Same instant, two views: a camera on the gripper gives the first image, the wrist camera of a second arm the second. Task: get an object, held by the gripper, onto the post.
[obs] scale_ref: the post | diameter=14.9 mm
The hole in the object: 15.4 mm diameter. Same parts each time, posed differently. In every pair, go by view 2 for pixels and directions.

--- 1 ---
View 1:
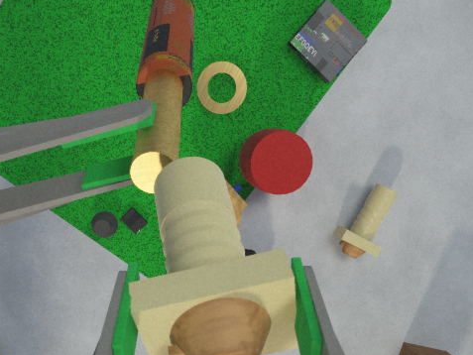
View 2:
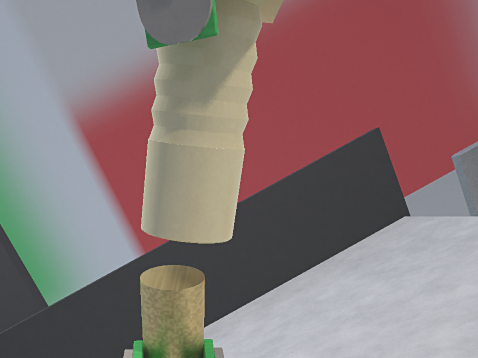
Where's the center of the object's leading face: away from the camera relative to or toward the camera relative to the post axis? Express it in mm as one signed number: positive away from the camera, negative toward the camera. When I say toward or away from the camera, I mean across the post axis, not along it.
+10.6
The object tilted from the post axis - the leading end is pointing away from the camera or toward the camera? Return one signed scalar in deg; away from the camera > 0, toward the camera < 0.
-7
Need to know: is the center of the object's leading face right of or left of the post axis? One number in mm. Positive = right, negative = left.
+3.4
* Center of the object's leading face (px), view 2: (186, 232)
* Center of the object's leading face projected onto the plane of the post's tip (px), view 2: (186, 259)

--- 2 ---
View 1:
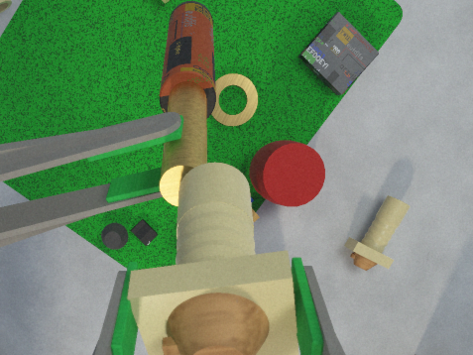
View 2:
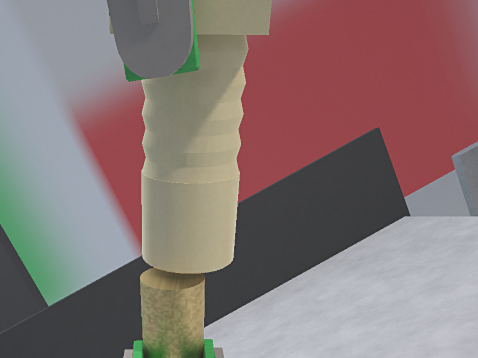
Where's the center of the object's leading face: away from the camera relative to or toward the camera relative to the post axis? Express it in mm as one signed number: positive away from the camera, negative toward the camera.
+8.7
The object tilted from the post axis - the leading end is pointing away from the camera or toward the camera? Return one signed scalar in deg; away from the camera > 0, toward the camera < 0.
+1
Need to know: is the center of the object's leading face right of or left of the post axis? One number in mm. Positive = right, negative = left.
+3.6
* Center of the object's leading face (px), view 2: (187, 256)
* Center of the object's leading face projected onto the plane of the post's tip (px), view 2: (187, 262)

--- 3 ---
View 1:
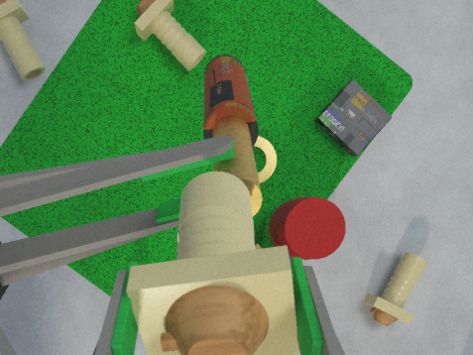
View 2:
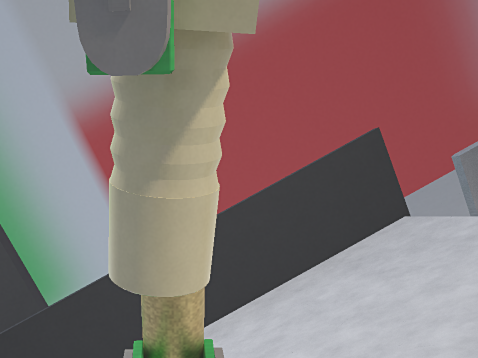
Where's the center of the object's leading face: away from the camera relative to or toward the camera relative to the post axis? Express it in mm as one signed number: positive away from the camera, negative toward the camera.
-6.8
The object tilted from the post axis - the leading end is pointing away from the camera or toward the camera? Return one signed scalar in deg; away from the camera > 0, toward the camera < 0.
+2
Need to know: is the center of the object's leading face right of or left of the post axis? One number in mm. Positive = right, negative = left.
-2.9
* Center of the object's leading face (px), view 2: (159, 275)
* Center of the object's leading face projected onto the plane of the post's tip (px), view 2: (159, 289)

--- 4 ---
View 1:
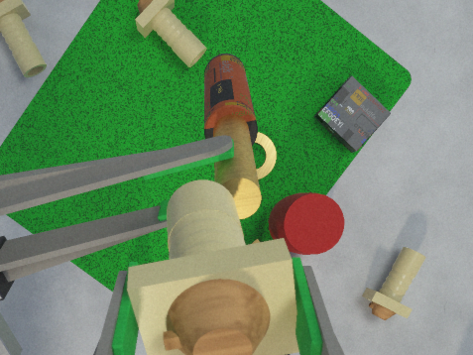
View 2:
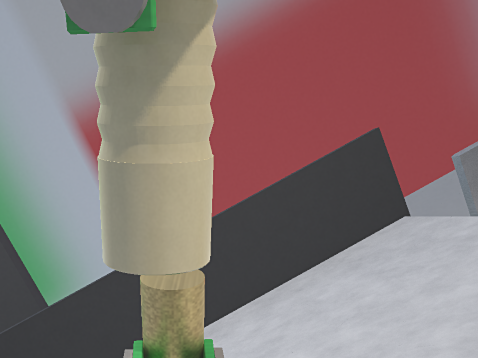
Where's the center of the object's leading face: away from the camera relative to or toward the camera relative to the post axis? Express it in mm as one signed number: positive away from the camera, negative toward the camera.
-11.6
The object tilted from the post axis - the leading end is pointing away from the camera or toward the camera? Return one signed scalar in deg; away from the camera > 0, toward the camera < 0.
-4
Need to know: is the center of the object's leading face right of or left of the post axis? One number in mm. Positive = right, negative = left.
-3.4
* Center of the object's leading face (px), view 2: (156, 259)
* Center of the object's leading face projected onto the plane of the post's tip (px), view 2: (157, 298)

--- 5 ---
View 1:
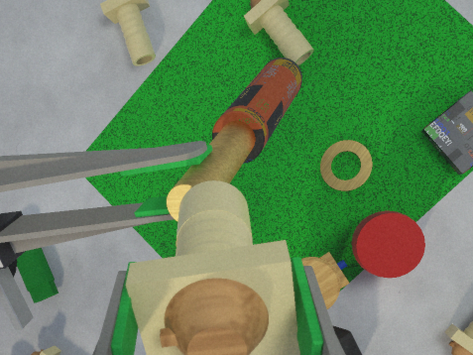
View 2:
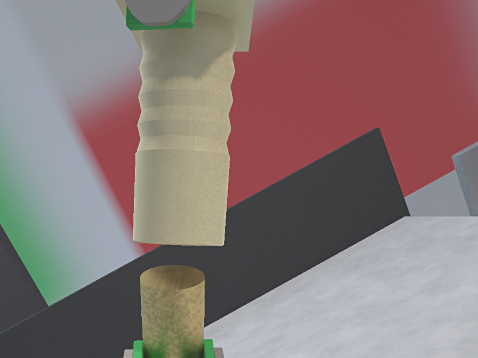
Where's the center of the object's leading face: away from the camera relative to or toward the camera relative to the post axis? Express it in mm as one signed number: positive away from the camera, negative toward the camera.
+10.1
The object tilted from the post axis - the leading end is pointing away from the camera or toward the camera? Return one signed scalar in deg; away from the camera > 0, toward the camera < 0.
-17
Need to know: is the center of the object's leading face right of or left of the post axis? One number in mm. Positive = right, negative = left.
+1.5
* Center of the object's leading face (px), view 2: (178, 243)
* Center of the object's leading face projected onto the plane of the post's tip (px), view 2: (178, 260)

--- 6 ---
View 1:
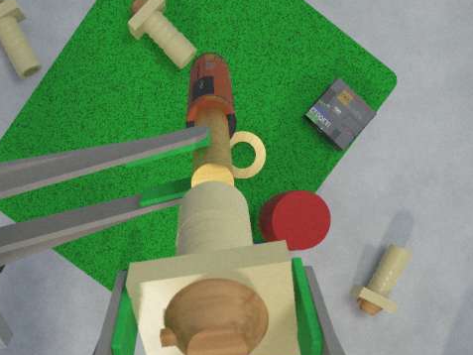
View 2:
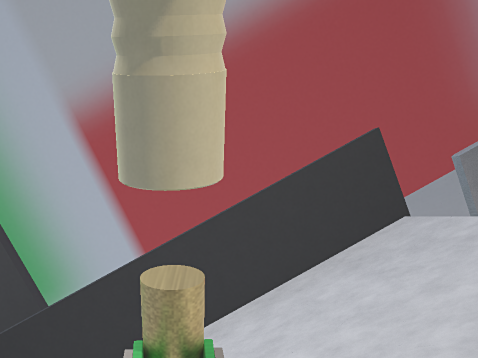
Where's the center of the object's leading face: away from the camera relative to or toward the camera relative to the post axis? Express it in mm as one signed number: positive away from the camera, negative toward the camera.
0.0
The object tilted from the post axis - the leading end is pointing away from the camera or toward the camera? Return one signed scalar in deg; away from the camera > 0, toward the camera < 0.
0
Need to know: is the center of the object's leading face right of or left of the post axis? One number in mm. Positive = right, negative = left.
0.0
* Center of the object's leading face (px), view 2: (170, 177)
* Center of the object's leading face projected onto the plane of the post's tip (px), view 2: (172, 276)
